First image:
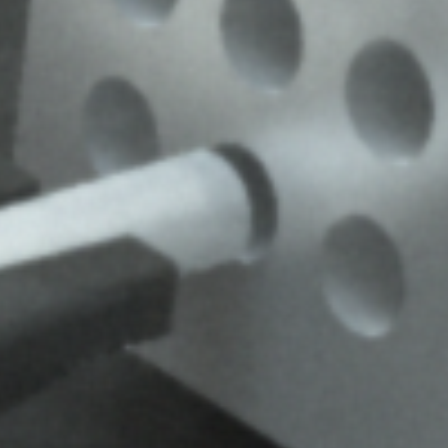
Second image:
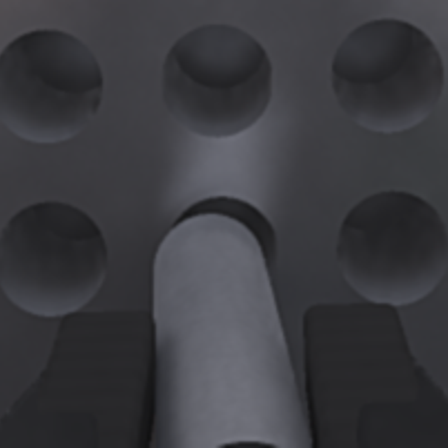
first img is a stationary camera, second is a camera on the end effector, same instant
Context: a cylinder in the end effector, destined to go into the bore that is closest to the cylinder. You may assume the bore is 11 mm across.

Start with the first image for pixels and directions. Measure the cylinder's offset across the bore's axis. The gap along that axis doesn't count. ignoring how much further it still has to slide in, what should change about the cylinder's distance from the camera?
make it closer
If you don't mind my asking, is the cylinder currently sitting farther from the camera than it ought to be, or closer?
farther
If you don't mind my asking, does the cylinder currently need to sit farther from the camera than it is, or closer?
closer
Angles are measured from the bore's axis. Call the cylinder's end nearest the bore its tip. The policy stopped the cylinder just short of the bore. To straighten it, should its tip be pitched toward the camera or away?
Its tip should be pitched toward the camera.
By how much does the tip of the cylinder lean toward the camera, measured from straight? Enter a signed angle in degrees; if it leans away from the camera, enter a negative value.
-4°
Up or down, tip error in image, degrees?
Up 2°
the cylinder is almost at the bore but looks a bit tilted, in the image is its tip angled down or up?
its tip is angled up.
